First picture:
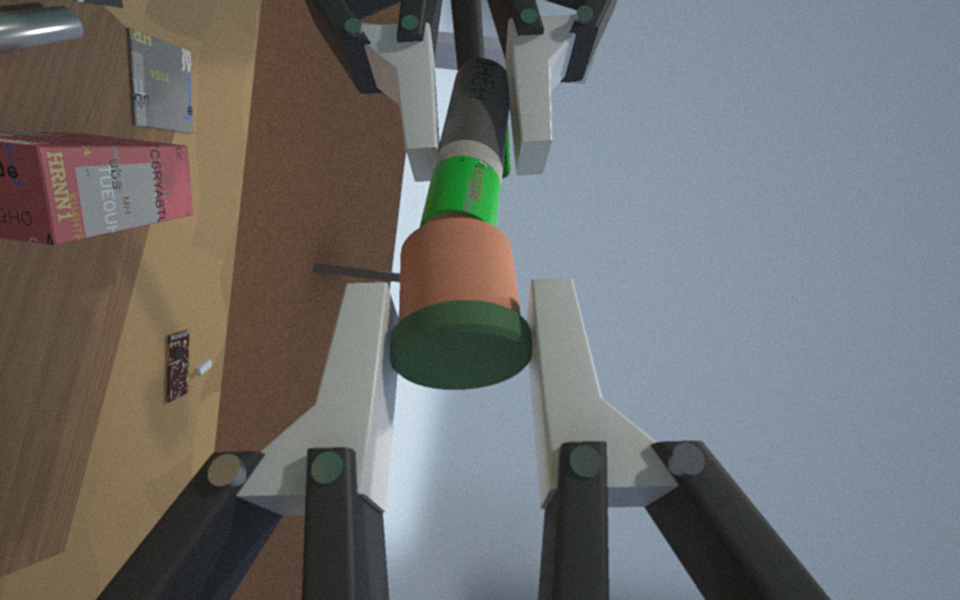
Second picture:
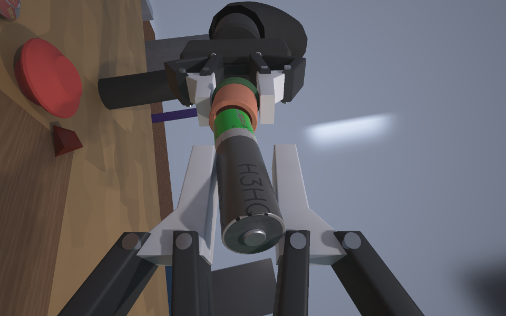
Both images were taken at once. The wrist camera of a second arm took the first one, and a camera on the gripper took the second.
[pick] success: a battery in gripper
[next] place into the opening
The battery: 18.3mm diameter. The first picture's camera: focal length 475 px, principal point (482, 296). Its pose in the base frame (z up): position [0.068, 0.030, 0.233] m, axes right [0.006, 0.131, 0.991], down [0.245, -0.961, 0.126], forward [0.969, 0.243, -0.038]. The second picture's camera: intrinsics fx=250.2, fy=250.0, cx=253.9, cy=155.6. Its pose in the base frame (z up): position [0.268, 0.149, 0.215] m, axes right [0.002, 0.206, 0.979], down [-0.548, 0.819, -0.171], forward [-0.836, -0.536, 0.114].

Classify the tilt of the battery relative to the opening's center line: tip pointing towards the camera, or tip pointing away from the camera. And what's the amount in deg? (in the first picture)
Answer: towards, 2.2°

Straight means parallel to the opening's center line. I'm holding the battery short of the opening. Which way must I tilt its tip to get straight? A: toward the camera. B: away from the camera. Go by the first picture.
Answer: B

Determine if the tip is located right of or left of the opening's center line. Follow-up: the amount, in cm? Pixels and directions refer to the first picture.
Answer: 0.0 cm

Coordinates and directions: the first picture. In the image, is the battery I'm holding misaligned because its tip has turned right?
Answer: No

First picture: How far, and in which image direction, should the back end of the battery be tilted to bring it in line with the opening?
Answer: 9.9° to the left

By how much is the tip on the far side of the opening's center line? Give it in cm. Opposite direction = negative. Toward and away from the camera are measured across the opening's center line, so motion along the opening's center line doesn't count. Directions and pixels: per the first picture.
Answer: 0.2

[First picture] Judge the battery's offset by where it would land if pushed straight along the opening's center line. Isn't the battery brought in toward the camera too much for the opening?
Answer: No
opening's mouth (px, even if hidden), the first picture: (456, 254)
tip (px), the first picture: (456, 238)
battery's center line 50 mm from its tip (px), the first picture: (478, 113)
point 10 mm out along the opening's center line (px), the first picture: (454, 221)
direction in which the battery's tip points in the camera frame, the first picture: [-0.10, 0.81, -0.57]
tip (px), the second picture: (232, 125)
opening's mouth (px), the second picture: (233, 122)
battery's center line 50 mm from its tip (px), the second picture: (246, 197)
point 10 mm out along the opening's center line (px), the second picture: (231, 133)
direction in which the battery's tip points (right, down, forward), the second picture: [-0.17, -0.57, 0.80]
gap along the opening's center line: 0.6 cm
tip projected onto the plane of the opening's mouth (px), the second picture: (233, 119)
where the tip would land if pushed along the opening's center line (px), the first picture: (457, 259)

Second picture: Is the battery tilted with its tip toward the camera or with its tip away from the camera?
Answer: It's tilted 4.3° with its tip away from the camera.

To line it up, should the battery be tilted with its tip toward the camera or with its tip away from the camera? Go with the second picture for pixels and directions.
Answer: Tilt it 4.3° with its tip toward the camera.
